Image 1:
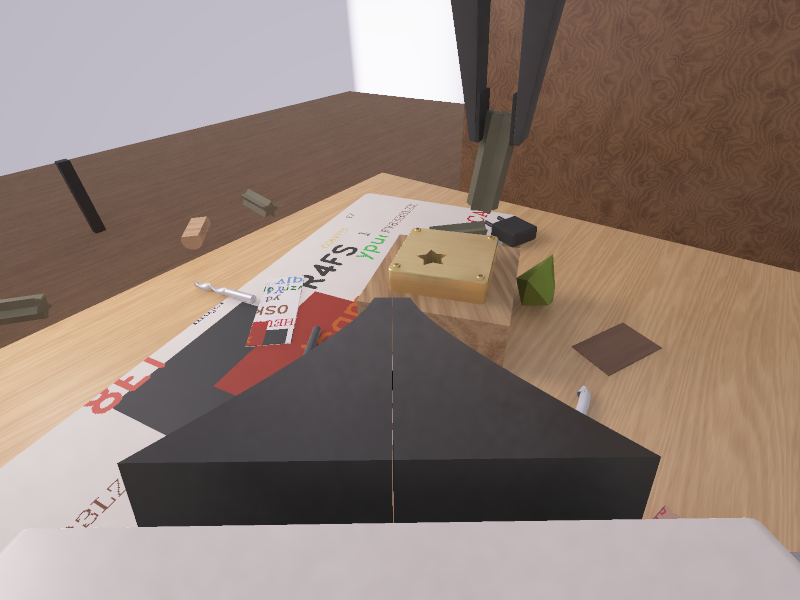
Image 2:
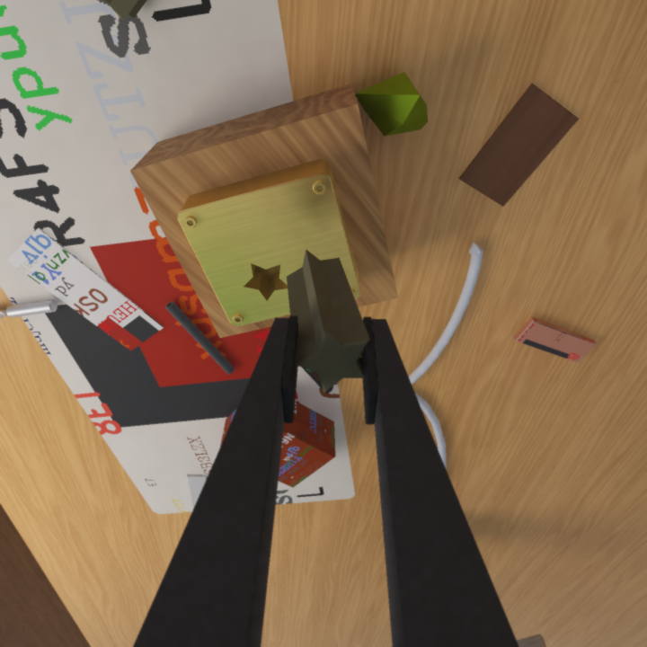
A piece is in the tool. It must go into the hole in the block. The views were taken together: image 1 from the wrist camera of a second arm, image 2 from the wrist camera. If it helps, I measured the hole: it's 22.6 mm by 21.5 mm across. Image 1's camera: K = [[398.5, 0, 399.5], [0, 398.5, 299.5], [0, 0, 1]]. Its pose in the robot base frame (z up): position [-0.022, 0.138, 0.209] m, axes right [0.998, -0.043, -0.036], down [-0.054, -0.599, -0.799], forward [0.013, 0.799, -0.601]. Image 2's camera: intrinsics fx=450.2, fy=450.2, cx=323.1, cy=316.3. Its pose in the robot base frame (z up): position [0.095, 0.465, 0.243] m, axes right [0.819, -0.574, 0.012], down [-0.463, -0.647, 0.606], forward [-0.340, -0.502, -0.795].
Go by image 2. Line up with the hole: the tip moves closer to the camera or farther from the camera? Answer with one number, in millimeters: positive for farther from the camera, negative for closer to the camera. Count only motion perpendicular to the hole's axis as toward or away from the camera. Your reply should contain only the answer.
+27.3
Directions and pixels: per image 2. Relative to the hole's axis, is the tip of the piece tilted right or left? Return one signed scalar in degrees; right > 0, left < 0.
-5
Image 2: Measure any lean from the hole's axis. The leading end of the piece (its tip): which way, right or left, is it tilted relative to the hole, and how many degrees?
Left, 5°
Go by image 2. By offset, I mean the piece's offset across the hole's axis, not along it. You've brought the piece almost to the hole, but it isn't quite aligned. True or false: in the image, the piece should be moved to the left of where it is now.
True
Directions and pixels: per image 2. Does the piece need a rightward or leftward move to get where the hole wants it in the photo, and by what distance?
Leftward, 20.7 mm
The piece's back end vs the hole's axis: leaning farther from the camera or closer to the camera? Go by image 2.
closer
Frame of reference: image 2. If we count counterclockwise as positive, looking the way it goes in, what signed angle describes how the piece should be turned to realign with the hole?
15°
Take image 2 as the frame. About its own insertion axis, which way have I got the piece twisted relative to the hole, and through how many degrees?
Clockwise, through 15 degrees.
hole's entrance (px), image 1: (432, 257)
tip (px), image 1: (481, 208)
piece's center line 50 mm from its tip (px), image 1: (500, 130)
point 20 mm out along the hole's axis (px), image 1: (432, 232)
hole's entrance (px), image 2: (266, 281)
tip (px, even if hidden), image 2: (315, 274)
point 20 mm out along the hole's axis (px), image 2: (262, 305)
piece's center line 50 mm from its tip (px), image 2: (332, 344)
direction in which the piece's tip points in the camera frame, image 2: [-0.11, -0.49, 0.86]
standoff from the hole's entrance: 33.2 mm
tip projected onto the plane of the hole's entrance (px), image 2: (315, 234)
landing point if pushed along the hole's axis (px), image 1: (477, 250)
